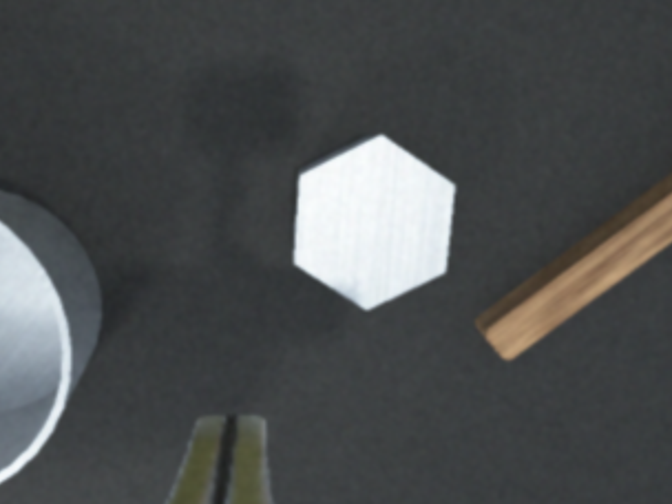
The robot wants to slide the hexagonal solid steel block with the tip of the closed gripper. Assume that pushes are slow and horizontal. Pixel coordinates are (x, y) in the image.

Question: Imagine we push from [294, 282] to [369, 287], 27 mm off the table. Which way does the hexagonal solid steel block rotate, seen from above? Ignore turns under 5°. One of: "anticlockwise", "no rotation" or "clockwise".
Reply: anticlockwise
